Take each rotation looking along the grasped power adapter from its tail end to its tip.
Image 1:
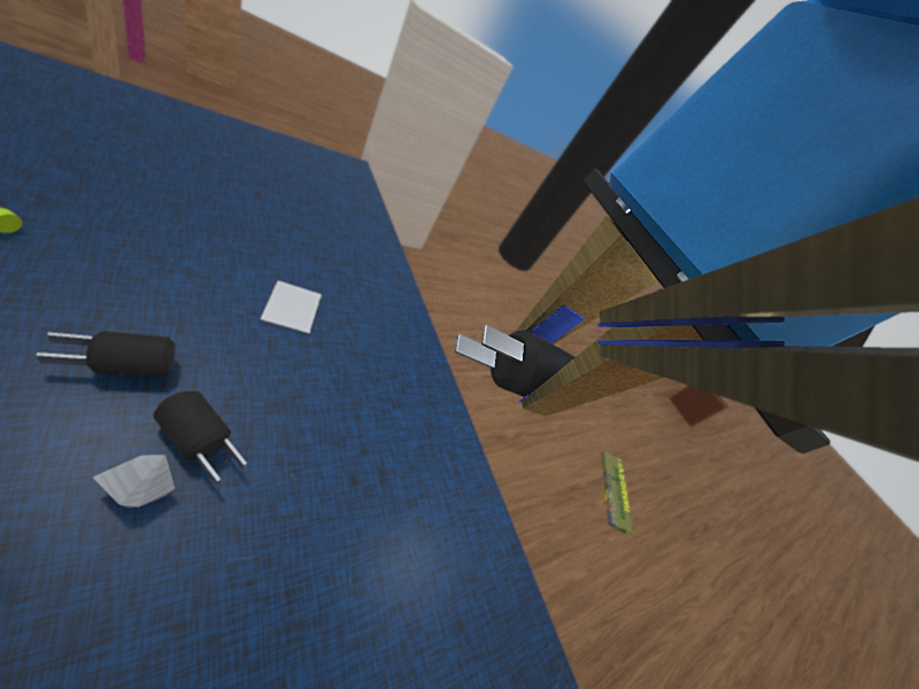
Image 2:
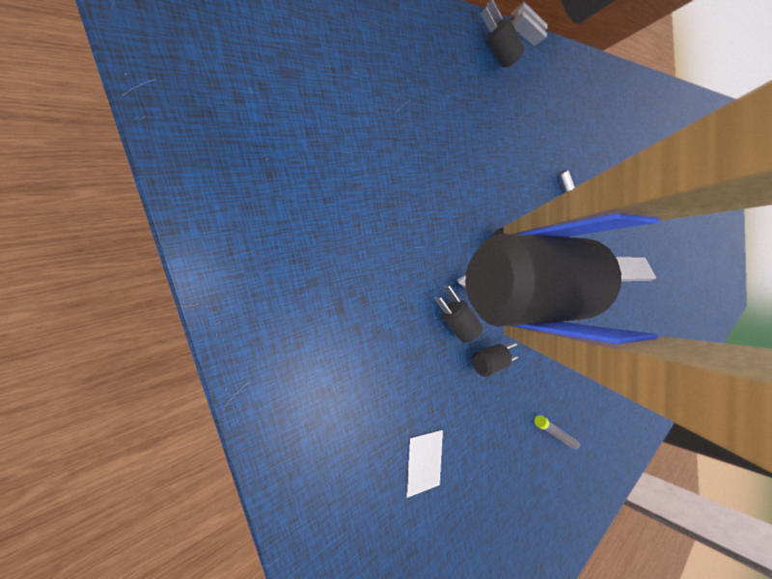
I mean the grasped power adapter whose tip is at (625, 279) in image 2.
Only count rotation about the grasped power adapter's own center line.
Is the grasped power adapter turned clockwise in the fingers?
No
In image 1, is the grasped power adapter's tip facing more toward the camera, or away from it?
Toward
